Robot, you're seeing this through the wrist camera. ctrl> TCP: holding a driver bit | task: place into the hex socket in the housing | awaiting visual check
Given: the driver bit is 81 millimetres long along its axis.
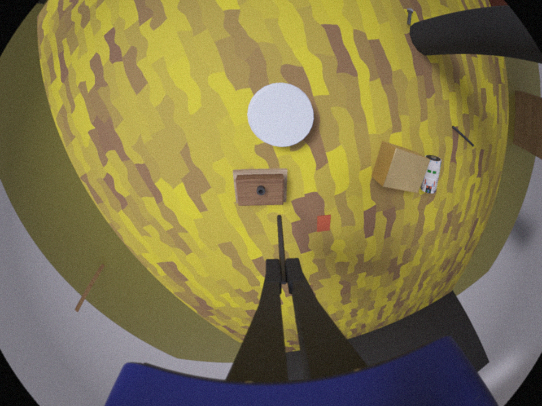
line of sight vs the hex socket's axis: 28°
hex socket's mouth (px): (260, 191)
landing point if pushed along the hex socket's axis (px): (278, 206)
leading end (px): (279, 216)
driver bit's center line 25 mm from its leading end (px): (280, 232)
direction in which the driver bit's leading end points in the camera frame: [-0.01, -0.52, 0.85]
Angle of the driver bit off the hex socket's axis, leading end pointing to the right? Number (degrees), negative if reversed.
1
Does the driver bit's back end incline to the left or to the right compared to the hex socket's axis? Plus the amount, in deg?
1° left
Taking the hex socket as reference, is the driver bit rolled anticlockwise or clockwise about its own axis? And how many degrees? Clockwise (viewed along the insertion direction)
Can't tell exactly from this view: somewhere between 8° clockwise and 47° anticlockwise. I'd look again from closer, or from another side.
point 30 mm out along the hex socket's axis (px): (260, 206)
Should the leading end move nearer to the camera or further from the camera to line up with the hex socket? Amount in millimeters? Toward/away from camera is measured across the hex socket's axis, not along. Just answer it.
20 mm nearer
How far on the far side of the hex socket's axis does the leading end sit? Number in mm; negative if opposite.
20
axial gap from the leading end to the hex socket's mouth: 18 mm
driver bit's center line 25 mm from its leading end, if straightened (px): (280, 231)
